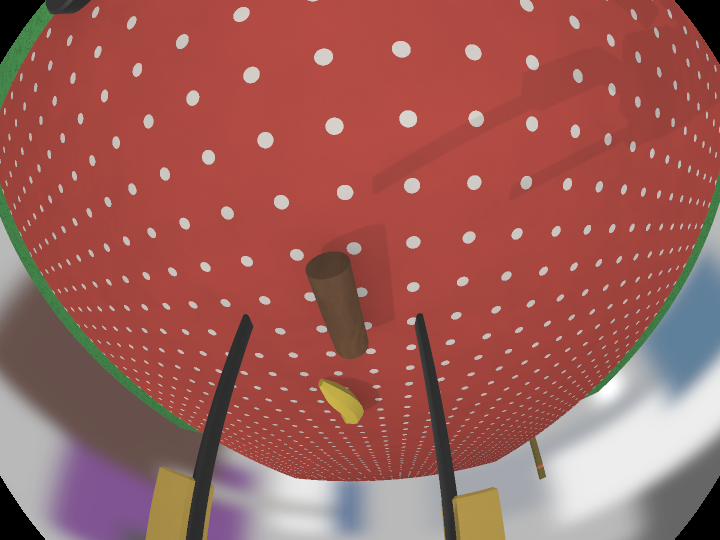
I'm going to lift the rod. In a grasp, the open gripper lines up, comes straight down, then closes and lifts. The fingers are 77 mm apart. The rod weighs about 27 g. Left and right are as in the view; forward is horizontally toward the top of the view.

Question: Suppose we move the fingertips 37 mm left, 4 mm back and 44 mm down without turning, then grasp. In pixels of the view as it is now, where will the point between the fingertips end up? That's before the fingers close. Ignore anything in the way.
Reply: (276, 269)

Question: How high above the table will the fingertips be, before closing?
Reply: 14 mm

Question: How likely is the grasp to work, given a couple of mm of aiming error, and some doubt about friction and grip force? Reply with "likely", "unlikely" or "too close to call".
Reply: unlikely

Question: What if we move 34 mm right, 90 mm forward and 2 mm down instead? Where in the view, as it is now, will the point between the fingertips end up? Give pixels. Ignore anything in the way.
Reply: (432, 98)

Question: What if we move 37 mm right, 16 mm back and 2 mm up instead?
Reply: (407, 345)

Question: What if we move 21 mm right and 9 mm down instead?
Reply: (374, 306)

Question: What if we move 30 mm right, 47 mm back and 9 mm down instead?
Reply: (386, 359)
